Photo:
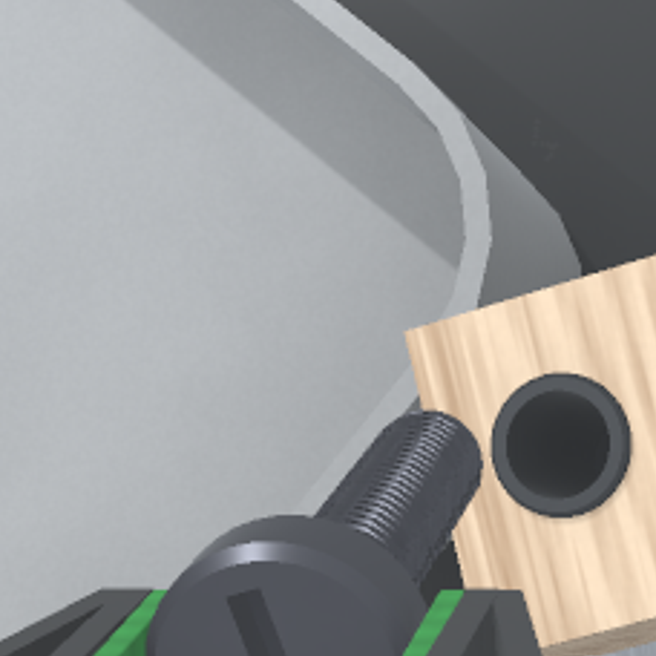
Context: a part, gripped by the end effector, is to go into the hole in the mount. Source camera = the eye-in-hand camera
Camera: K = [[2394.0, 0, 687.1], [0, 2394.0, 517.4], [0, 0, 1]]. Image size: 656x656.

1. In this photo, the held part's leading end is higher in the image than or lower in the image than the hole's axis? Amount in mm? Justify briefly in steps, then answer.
Tip at (429, 461), hole at (557, 444)
Gap along the axis ≈ 29.3 mm
Pushed straight in, it lands at (557, 482)
Its miss has a component of 37.7 px toward the bottom of the picture
Scale that way ≈ 12.13 px/mm
Offset = 37.7 / 12.13 = 3.1 mm
Answer: lower, 3.1 mm

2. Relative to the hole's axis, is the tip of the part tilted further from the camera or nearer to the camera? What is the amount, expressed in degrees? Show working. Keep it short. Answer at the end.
Tip at (429, 461)
30 mm back along its center line: (328, 606)
If it were straight, that would be at (246, 429)
The difference has a component of 98.5 px nearer to the camera
At about 15.79 px/mm, that's 98.5 / 15.79 = 6.2 mm
Its rear end leans asin(6.2 / 30) = 12° that way, so its tip points further from the camera
Answer: further, 12°

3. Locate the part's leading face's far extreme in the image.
(376, 454)

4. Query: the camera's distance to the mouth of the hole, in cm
19.8 cm

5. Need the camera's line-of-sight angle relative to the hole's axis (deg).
18°

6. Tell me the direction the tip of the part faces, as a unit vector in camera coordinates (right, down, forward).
[0.10, -0.31, 0.95]
